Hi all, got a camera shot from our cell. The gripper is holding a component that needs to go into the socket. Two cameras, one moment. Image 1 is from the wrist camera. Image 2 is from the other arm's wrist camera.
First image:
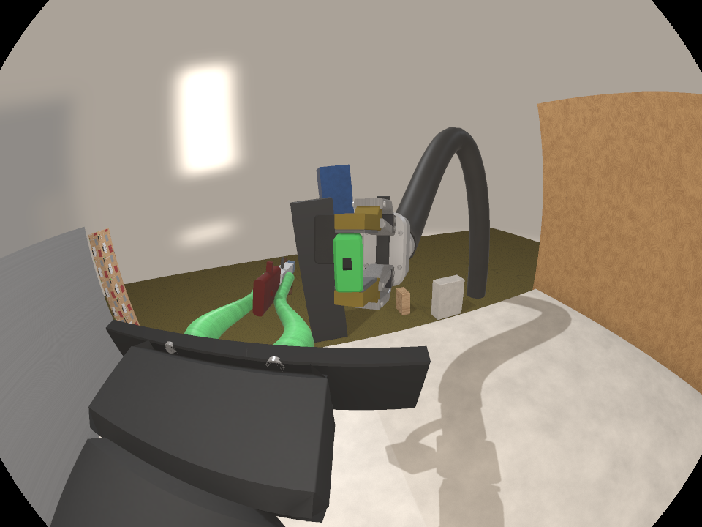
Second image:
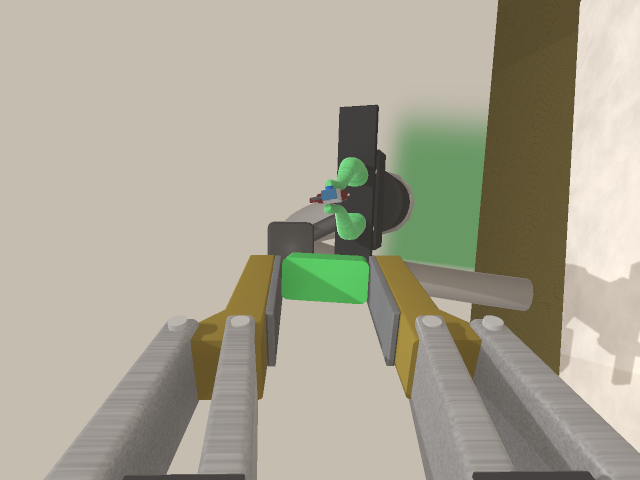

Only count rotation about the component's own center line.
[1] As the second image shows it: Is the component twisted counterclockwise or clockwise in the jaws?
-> Counterclockwise
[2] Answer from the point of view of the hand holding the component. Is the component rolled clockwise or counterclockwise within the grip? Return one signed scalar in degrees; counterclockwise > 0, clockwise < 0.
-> -10.2
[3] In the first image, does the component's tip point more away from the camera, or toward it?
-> Away
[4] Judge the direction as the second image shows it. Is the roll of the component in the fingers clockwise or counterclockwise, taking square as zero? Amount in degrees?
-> Counterclockwise, 10.2°
